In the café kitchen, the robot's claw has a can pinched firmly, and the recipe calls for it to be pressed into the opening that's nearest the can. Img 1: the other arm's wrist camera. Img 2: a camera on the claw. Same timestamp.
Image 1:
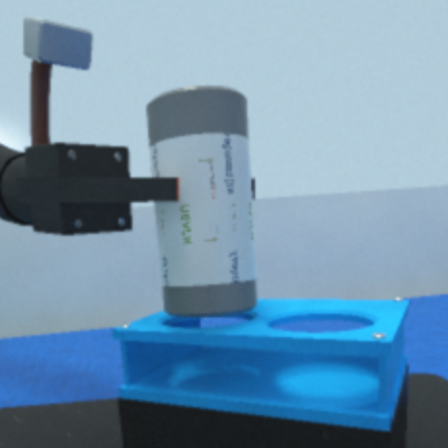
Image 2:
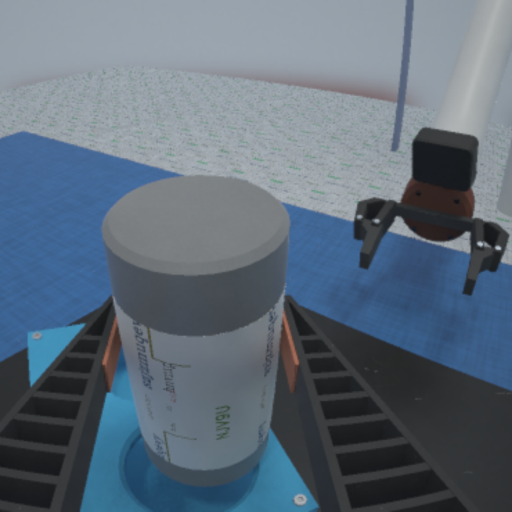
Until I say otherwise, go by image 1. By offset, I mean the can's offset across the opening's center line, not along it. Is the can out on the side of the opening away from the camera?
No

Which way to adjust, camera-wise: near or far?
Far.

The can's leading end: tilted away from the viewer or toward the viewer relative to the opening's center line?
Toward

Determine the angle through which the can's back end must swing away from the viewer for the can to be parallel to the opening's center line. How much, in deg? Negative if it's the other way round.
-3
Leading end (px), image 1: (210, 310)
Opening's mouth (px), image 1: (207, 316)
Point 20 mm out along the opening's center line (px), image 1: (205, 281)
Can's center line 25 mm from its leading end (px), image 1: (207, 264)
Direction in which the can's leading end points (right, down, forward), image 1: [0.08, 0.98, 0.19]
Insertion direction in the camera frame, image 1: [0.07, 0.97, 0.25]
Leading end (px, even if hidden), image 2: (205, 435)
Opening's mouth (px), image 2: (188, 461)
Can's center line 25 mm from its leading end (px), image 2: (204, 400)
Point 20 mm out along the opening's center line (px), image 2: (188, 434)
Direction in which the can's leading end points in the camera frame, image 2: [0.03, 0.90, 0.42]
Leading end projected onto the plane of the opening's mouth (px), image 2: (205, 443)
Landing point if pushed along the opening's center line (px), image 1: (211, 320)

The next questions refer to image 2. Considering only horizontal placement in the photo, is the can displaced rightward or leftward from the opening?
It's displaced rightward.

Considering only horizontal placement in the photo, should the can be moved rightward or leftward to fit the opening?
It should be moved leftward.
